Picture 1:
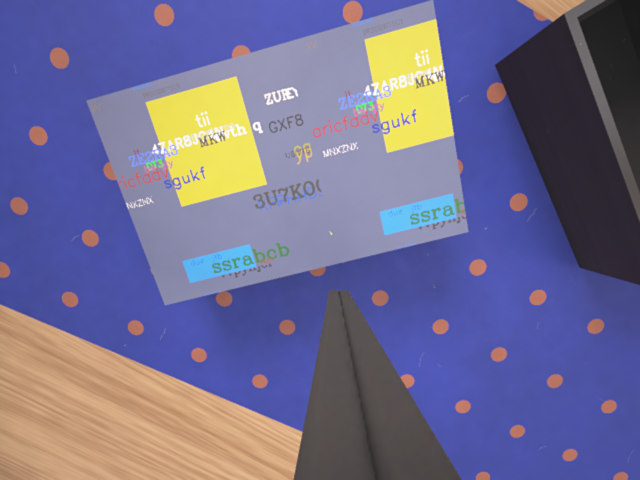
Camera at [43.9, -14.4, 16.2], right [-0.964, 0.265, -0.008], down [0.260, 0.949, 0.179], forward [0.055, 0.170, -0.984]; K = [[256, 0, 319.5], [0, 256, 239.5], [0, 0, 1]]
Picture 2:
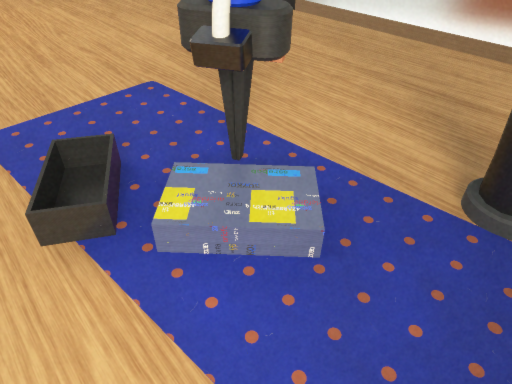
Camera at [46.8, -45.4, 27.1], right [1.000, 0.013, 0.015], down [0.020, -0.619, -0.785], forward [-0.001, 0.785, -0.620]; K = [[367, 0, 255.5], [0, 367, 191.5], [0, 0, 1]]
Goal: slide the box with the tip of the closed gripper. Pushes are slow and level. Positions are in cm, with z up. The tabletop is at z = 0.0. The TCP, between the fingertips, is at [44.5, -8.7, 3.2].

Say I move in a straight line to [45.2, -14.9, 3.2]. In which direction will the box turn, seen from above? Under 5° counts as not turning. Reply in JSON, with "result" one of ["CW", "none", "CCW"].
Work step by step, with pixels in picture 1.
The push goes from [338, 299] to [292, 190].
In picture 1, it goes mostly up.
The center of mass is at [289, 172]. Projected to the push's height, it's at [286, 169].
The push's line passes through the center of mass.
Pushing up, through the center of mass, slides it with almost no turn.
Answer: {"result": "none"}

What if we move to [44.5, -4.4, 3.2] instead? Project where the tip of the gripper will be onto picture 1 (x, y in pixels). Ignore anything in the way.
[357, 367]

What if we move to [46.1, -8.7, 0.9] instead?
[311, 291]

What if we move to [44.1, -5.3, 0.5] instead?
[355, 327]

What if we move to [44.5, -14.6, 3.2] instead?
[308, 193]

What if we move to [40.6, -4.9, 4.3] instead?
[432, 357]
